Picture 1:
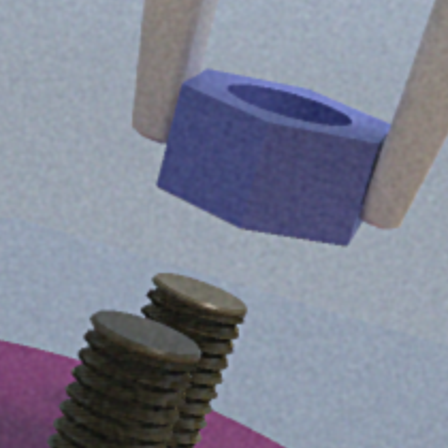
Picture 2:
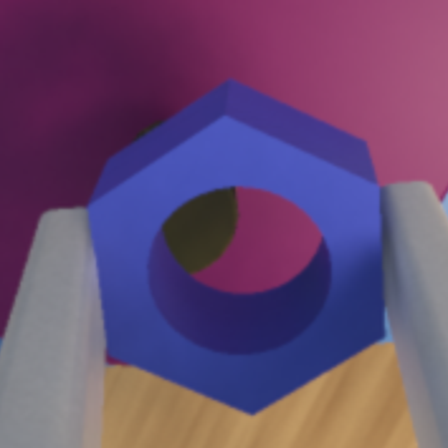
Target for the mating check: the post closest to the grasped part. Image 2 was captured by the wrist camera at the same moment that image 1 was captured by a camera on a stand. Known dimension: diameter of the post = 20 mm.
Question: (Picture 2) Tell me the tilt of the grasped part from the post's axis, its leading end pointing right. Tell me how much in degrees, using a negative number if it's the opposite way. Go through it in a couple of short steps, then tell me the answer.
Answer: Leading end at [242, 219]
10 mm back along its center line: [240, 249]
If it were straight, that would be at [245, 240]
The difference has a component of 4.9 px left
At about 8.48 px/mm, that's 4.9 / 8.48 = 0.6 mm
Its tail end leans asin(0.6 / 10) = 3° that way, so its leading end points right
Answer: 3
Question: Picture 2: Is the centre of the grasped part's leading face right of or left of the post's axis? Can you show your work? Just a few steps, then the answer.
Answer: Leading end at [242, 219], post at [173, 217]
Gap along the axis ≈ 25.5 mm
Pushed straight on, it lands at [236, 176]
Its miss has a component of 63.9 px right
Scale that way ≈ 6.72 px/mm
Offset = 63.9 / 6.72 = 9.5 mm
Answer: Right
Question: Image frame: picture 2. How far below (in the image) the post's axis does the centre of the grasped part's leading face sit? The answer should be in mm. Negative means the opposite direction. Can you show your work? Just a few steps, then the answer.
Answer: Leading end at [242, 219], post at [173, 217]
Gap along the axis ≈ 25.5 mm
Pushed straight on, it lands at [236, 176]
Its miss has a component of 40.2 px up in the image
Scale that way ≈ 6.49 px/mm
Offset = 40.2 / 6.49 = 6.2 mm
Answer: -6.2
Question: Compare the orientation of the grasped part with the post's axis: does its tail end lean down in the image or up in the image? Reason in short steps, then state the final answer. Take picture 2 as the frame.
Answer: Leading end at [242, 219]
10 mm back along its center line: [240, 249]
If it were straight, that would be at [245, 240]
The difference has a component of 8.9 px down in the image
At about 8.12 px/mm, that's 8.9 / 8.12 = 1.1 mm
Its tail end leans asin(1.1 / 10) = 6° that way, so its leading end points up in the image
Answer: Down
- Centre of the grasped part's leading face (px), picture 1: [261, 205]
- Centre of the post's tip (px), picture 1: [147, 331]
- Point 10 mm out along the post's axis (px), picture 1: [167, 275]
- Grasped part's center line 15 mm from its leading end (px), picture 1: [286, 116]
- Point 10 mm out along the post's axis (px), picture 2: [171, 234]
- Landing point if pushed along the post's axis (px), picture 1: [209, 348]
